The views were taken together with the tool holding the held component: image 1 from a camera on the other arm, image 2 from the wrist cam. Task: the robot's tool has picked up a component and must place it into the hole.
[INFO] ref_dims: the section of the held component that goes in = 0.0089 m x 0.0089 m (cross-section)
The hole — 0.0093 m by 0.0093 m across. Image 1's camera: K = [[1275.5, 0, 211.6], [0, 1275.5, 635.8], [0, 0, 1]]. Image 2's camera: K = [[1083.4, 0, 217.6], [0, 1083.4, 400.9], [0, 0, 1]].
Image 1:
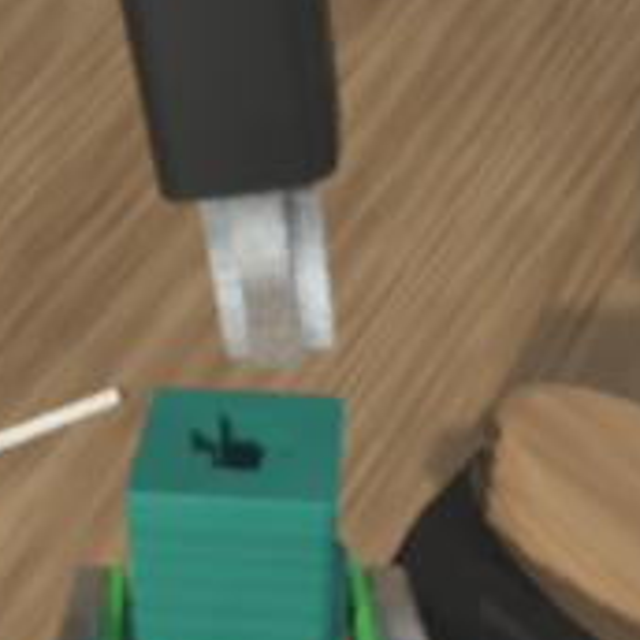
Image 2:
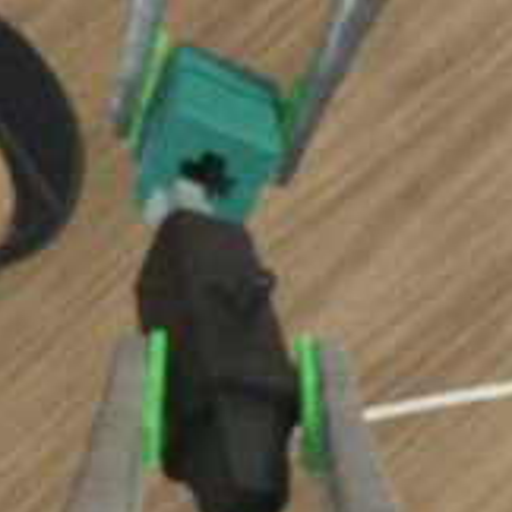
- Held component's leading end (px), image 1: (282, 342)
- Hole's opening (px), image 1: (239, 440)
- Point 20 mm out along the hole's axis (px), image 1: (240, 224)
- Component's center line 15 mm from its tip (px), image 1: (255, 170)
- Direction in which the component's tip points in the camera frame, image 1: [0.17, 0.75, 0.64]
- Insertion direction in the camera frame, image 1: [0.01, 0.75, 0.66]
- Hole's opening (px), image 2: (205, 179)
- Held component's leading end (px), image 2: (178, 206)
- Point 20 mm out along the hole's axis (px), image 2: (202, 239)
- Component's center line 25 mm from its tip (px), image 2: (199, 299)
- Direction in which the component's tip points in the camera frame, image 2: [-0.14, -0.64, 0.76]
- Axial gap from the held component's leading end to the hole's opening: 0.0089 m
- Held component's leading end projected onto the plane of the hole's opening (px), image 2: (180, 181)
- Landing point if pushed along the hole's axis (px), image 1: (279, 432)
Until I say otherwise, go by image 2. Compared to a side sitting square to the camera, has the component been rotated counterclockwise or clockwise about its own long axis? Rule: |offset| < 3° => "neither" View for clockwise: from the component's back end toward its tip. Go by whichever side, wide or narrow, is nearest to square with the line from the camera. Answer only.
Clockwise
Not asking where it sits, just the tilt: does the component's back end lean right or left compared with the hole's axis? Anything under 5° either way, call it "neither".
Right
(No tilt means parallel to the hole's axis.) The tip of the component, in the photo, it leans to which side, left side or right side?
left
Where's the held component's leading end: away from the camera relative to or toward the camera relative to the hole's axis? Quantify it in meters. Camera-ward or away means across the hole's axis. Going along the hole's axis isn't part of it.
0.0005 m away
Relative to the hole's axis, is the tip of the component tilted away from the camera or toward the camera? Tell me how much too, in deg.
3° toward
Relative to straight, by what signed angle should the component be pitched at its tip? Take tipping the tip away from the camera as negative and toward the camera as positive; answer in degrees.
-3°
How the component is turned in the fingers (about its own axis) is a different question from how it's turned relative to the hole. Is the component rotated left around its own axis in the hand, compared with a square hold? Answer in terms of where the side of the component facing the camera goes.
No
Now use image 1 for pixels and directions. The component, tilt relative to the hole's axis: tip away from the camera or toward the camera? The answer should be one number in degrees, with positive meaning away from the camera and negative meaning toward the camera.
-1
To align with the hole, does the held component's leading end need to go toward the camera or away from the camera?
Toward
